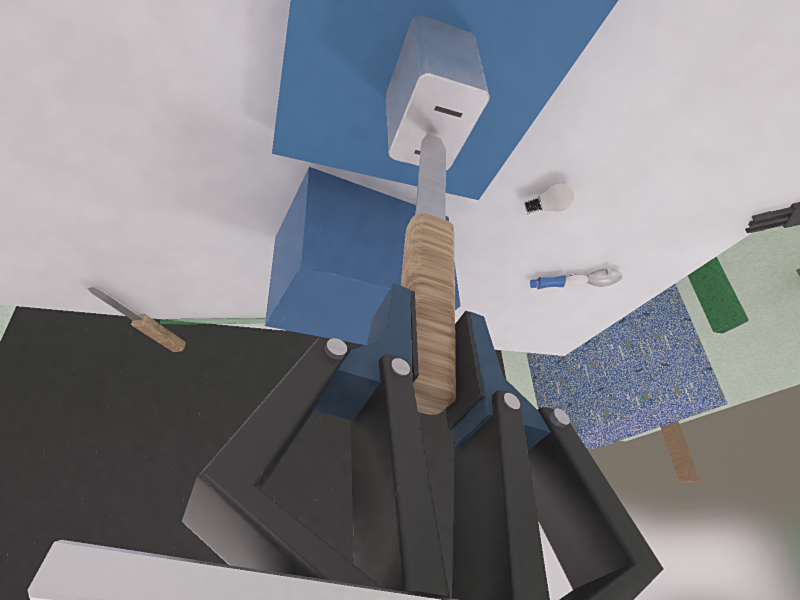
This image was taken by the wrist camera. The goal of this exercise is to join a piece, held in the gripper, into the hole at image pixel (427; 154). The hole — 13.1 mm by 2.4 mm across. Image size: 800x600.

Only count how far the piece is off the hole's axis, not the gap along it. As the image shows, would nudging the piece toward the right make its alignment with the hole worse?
Yes
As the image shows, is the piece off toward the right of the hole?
Yes
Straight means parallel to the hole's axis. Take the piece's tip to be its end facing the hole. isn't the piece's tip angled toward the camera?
no
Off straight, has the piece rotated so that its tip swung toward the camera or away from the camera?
Away from the camera
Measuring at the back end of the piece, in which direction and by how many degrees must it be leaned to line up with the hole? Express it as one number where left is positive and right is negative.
-5°
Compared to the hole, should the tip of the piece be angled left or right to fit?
Left.
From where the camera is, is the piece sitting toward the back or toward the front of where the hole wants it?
front
